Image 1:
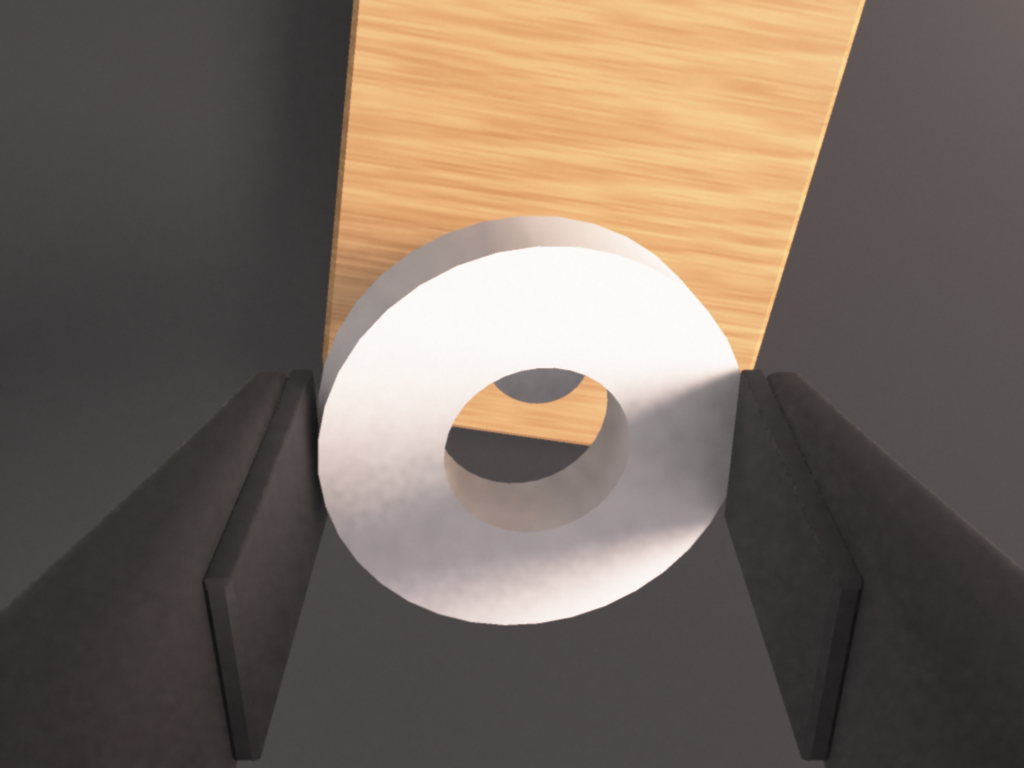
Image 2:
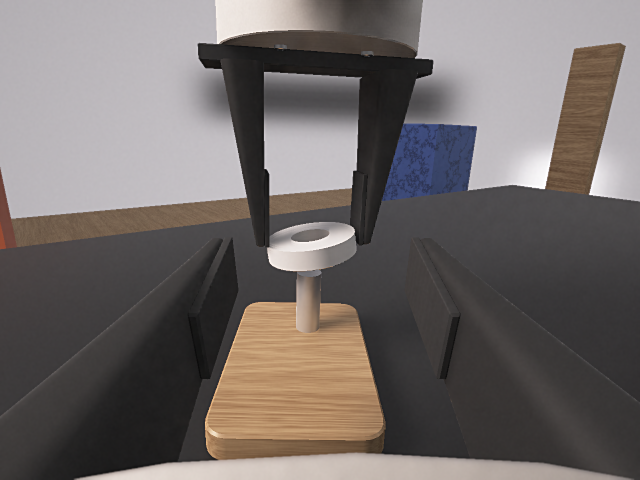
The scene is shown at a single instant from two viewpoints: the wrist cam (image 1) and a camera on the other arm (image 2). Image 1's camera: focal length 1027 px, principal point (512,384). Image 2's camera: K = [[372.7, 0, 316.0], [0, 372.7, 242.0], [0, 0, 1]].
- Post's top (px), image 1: (537,357)
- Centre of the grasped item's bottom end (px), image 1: (521,408)
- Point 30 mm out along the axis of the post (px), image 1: (544,506)
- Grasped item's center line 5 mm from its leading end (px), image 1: (530,431)
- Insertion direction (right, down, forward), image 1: [0.00, -0.46, 0.89]
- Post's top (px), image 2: (309,272)
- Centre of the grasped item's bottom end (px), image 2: (312,253)
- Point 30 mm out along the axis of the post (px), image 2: (310,212)
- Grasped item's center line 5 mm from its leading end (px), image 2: (311,243)
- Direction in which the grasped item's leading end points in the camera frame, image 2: [0.13, 0.94, 0.32]
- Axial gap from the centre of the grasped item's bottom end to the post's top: 9.1 mm
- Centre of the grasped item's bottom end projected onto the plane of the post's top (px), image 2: (312,270)
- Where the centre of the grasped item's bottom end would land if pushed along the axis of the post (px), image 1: (521,370)
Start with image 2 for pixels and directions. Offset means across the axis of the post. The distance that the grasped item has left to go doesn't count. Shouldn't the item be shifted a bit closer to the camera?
Yes
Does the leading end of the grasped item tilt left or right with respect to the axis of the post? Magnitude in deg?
9 degrees right
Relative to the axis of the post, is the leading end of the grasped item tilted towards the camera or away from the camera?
Away
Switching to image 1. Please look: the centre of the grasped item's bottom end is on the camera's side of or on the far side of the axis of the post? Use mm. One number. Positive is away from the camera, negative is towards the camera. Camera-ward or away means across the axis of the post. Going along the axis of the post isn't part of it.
+1.6
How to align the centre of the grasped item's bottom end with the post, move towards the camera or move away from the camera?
Towards
